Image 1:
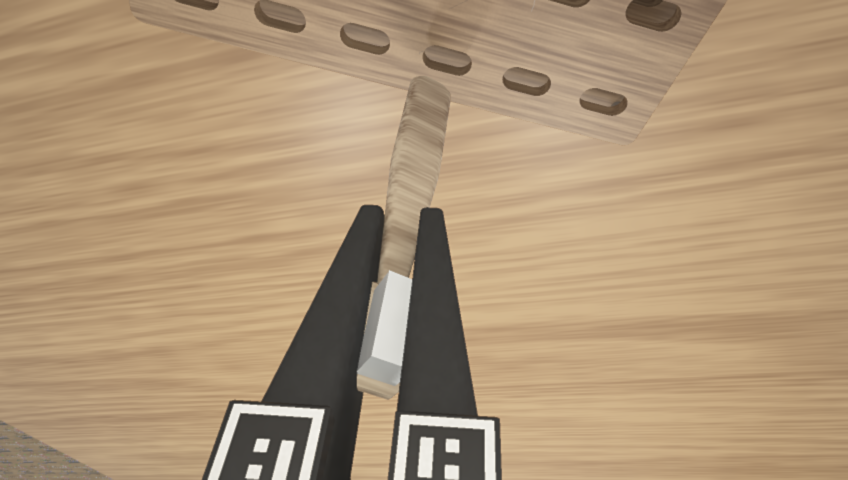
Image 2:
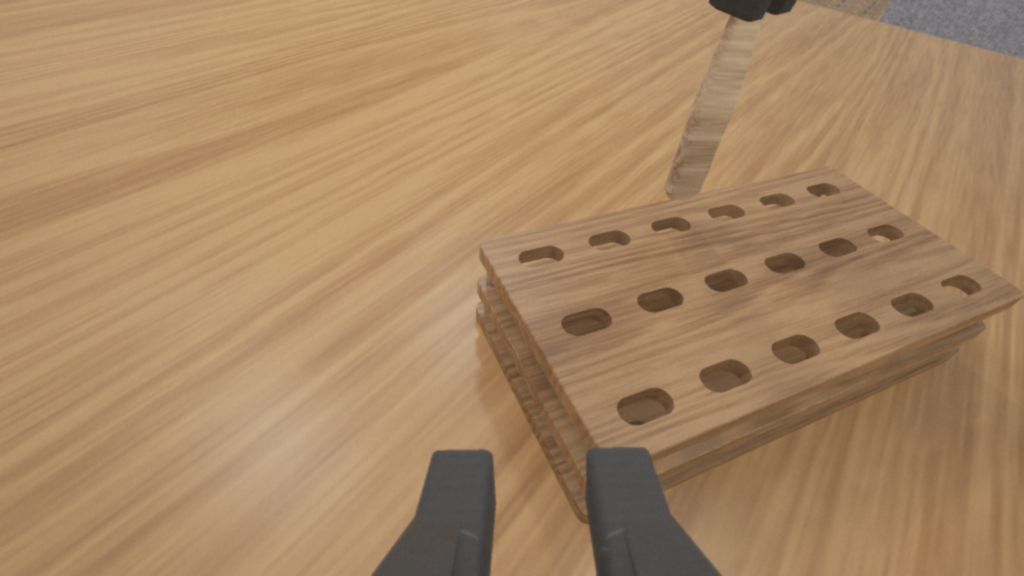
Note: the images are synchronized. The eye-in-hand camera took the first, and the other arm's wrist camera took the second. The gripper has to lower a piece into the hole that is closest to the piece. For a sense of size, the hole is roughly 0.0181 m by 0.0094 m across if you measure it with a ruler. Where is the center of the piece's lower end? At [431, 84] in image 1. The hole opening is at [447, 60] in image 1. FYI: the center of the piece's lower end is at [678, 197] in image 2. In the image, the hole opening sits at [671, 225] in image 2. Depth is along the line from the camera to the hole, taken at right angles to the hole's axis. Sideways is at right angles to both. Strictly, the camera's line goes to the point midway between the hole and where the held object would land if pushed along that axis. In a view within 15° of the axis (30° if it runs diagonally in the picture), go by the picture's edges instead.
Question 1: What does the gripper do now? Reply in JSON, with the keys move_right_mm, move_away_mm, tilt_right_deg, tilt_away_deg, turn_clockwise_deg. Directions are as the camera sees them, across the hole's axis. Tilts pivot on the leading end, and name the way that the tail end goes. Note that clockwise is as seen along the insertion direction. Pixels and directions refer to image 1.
{"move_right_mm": 4.2, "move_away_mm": -4.3, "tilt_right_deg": 1, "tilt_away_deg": -2, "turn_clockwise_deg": -14}
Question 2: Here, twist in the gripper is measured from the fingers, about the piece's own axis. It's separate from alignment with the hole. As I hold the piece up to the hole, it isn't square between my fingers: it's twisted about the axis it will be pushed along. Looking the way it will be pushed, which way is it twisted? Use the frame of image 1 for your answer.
Clockwise
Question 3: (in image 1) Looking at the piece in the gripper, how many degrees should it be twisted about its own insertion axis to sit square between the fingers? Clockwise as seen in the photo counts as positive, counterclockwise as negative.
-27°
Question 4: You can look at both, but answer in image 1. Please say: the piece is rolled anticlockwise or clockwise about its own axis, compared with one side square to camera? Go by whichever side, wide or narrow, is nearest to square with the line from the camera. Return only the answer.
clockwise
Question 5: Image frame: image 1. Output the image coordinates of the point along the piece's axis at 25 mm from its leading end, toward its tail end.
[423, 127]
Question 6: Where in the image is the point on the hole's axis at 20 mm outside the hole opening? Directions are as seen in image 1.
[443, 90]
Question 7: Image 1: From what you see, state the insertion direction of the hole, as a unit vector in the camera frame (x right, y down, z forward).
[0.09, -0.73, 0.68]
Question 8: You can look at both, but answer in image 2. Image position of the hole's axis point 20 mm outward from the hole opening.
[687, 184]
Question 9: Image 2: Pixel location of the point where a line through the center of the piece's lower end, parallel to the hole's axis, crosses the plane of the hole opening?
[671, 217]
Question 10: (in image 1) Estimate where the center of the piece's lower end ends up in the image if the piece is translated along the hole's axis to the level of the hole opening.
[434, 69]
